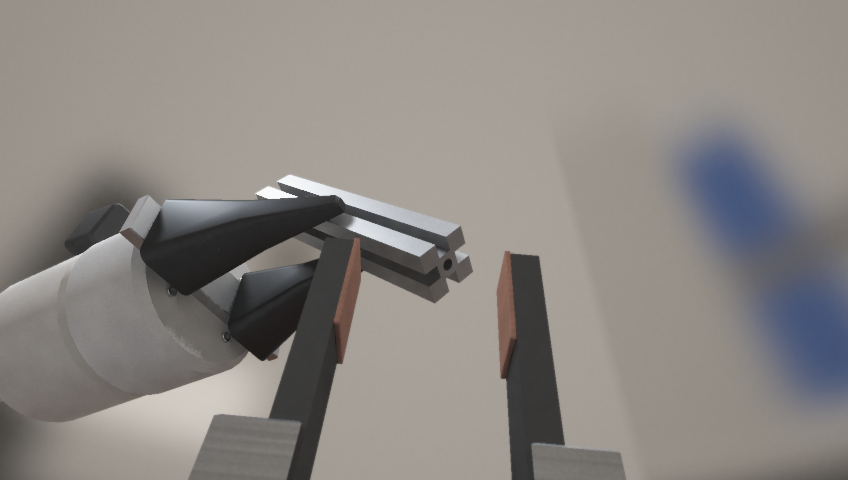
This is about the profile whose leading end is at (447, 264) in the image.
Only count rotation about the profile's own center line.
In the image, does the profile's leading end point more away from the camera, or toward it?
toward

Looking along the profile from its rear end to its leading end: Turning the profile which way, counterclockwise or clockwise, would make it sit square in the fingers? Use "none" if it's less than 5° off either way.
clockwise

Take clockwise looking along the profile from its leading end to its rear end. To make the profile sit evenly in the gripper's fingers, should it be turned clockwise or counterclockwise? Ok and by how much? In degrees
15° counterclockwise
